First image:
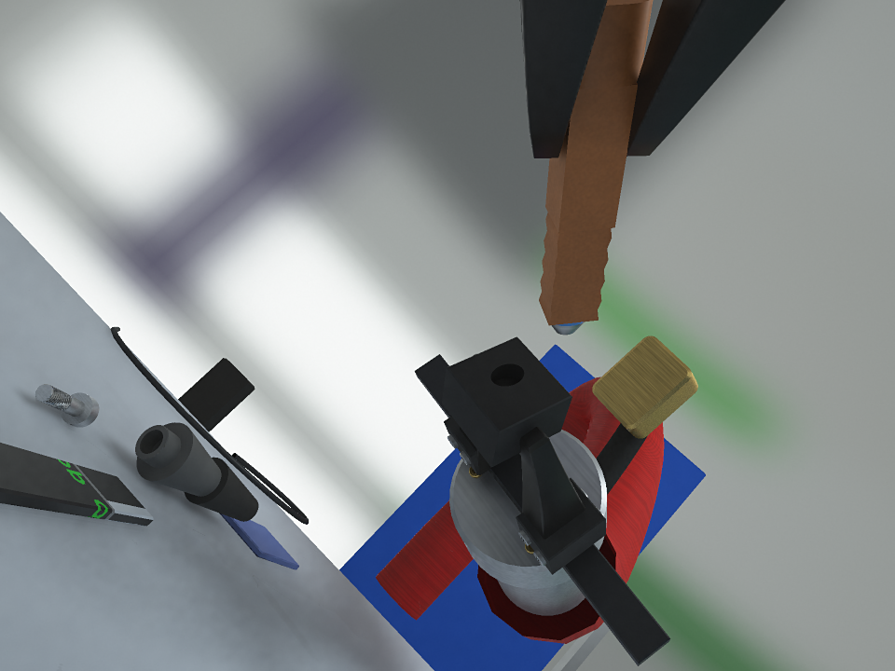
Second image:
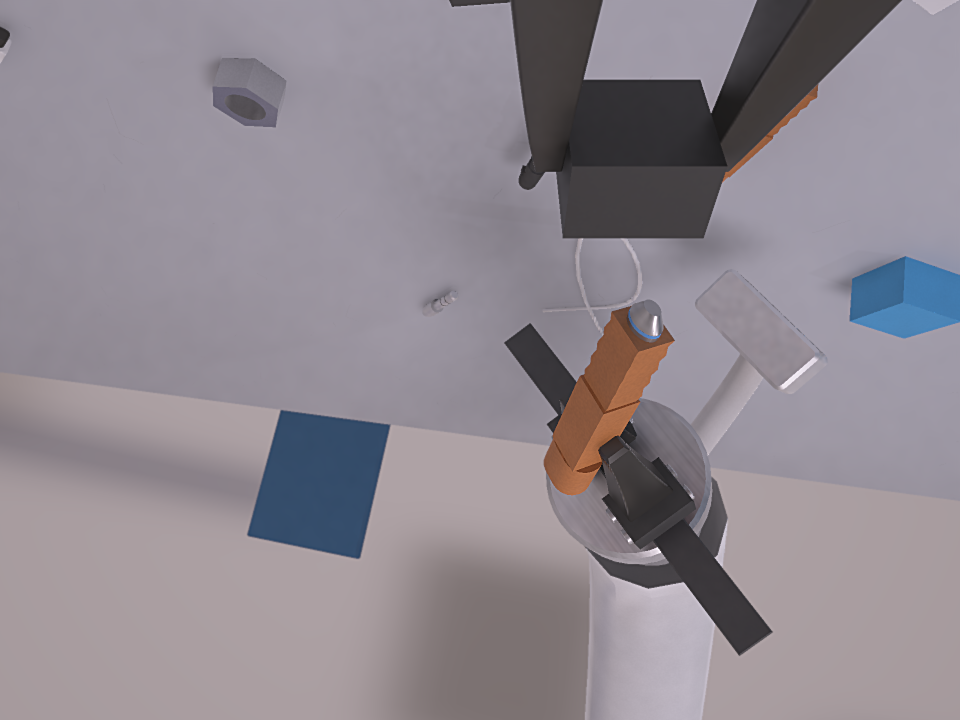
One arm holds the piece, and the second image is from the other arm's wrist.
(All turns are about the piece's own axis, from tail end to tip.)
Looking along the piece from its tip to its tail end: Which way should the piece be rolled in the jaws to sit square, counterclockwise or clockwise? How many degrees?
Counterclockwise, 7°
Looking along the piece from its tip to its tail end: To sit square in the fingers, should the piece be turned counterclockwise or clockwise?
Counterclockwise
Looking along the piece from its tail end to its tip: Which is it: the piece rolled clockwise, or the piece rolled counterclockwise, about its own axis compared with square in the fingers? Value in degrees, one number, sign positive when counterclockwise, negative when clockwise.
7
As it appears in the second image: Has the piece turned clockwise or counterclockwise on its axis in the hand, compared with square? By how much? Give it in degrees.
Clockwise, 7°
